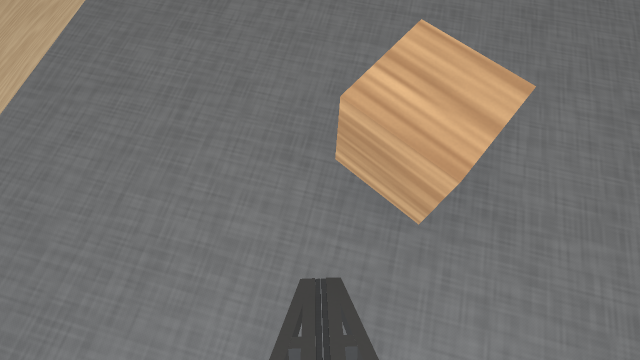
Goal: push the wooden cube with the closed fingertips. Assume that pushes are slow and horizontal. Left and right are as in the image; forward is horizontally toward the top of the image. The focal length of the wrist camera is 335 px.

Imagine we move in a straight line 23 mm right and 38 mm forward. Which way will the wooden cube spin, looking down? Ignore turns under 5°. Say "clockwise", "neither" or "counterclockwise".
neither
